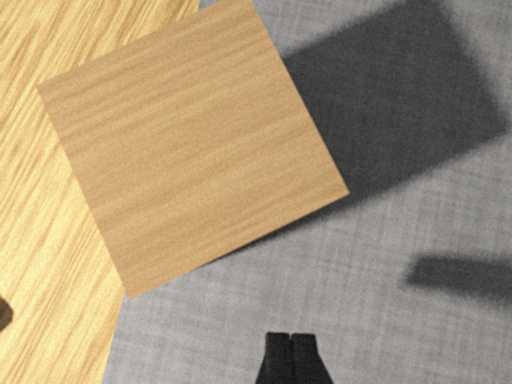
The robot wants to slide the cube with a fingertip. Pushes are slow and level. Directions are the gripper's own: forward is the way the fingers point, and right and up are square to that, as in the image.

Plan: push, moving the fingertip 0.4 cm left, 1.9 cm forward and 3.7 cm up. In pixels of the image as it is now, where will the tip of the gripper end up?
(279, 199)

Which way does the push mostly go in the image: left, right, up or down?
up

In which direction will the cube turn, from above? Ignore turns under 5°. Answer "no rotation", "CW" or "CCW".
CCW

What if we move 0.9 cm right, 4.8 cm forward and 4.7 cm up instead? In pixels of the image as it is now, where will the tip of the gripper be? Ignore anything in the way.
(315, 143)
